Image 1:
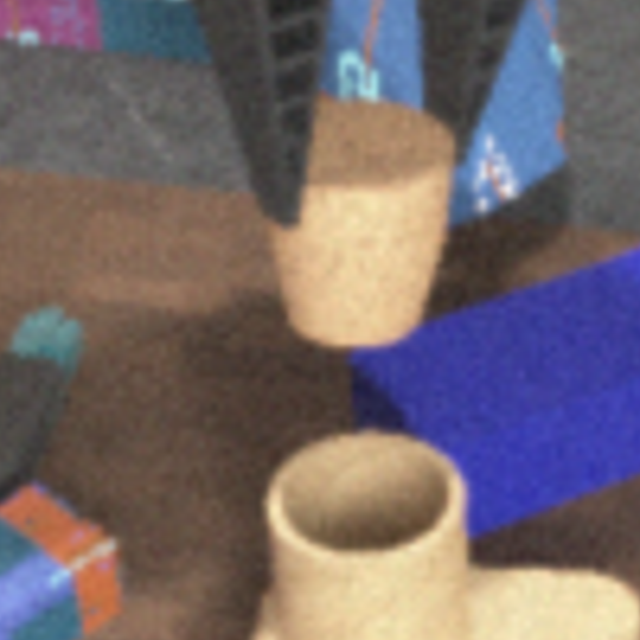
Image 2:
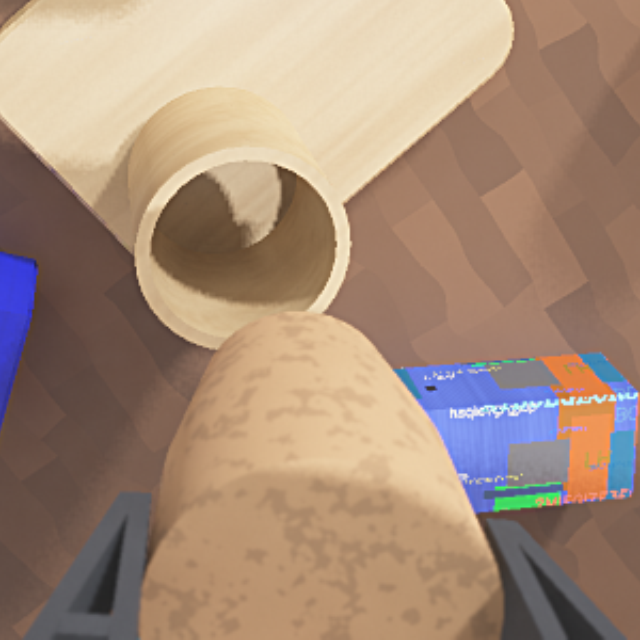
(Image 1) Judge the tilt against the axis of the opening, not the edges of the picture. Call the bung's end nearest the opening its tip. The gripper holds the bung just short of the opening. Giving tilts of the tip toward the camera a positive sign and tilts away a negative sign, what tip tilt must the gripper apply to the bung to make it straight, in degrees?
-6°
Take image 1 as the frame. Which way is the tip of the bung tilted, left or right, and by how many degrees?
Left, 5 degrees
